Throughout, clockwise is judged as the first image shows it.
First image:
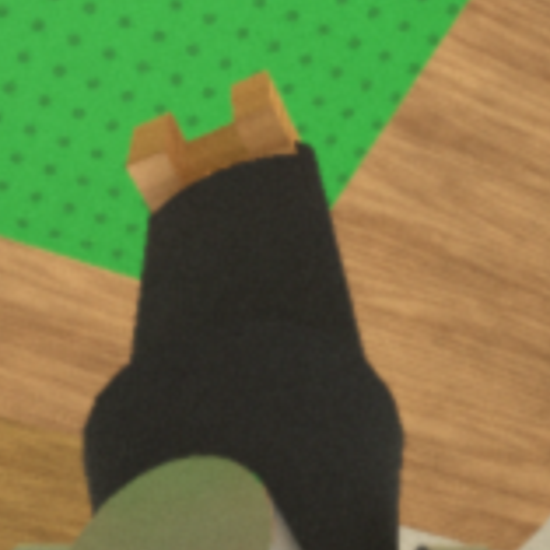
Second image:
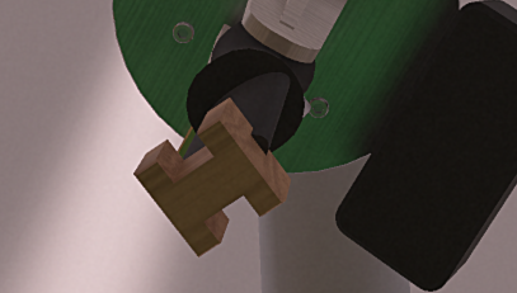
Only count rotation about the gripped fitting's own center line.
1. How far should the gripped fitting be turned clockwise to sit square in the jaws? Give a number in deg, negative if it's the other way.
+25.4
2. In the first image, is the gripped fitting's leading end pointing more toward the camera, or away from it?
away
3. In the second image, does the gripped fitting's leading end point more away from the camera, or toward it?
toward
